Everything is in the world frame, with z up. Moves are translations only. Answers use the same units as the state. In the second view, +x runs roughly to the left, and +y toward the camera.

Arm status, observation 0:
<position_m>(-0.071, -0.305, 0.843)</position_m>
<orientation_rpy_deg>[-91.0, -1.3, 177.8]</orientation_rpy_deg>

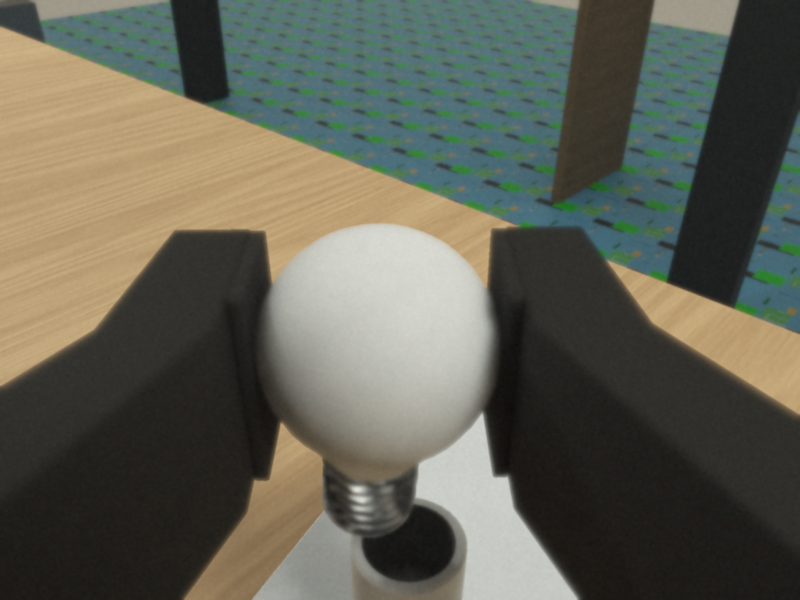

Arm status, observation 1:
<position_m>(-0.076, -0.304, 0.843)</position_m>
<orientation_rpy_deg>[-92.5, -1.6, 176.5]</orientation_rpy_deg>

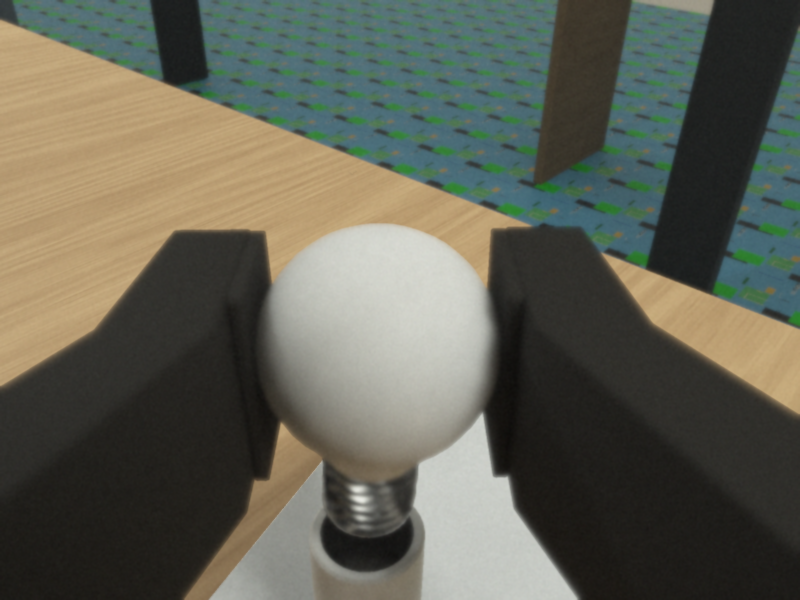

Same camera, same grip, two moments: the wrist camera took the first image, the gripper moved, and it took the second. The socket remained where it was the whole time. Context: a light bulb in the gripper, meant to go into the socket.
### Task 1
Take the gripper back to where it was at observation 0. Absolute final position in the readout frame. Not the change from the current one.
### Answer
(-0.071, -0.305, 0.843)
